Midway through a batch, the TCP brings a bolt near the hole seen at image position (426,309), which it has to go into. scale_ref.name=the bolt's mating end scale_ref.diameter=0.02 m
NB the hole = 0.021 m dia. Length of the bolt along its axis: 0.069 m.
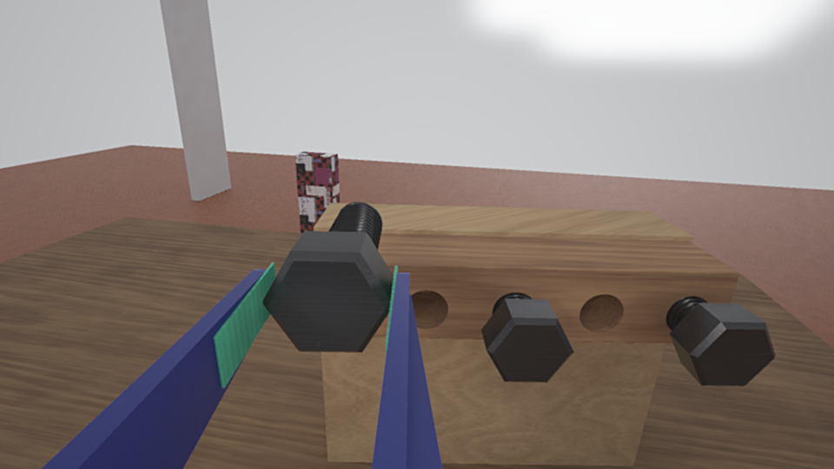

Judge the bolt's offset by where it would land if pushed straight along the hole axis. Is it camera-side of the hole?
Yes.

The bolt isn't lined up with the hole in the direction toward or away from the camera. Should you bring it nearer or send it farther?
Farther

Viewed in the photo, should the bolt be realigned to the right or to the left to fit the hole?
Right

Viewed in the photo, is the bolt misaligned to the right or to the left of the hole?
Left
